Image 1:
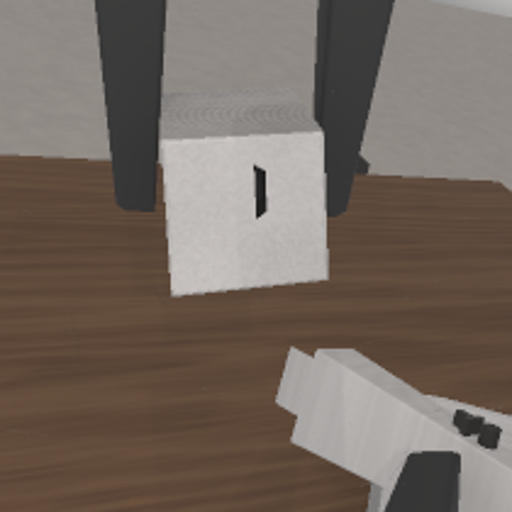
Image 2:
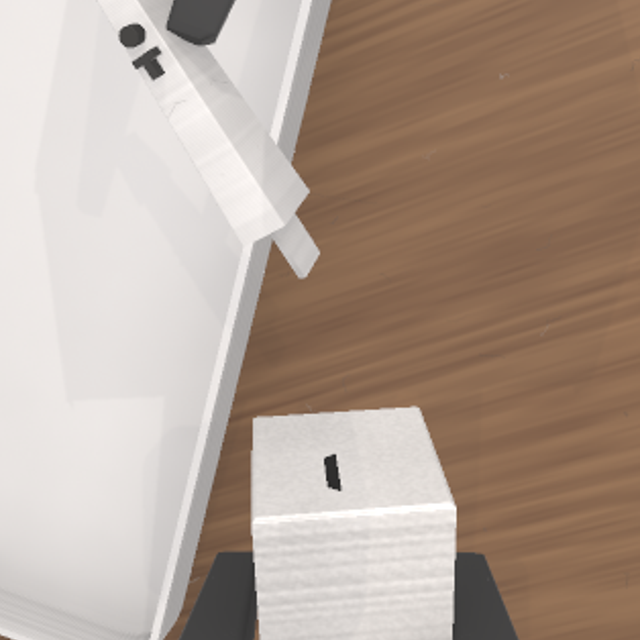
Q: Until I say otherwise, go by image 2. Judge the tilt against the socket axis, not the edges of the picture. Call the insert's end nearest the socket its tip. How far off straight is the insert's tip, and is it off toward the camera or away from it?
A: 2°, toward the camera
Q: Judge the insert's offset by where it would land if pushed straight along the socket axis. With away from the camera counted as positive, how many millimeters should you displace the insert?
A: -23.7 mm
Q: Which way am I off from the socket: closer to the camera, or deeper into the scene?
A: Deeper into the scene.
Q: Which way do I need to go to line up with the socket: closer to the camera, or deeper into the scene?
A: Closer to the camera.
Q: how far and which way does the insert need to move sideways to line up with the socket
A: 2.2 mm right
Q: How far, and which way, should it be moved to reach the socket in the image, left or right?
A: 2.2 mm right
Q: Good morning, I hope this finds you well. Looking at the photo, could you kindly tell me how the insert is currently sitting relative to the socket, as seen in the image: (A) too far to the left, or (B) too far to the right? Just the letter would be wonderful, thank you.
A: A
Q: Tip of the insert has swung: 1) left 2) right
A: 2
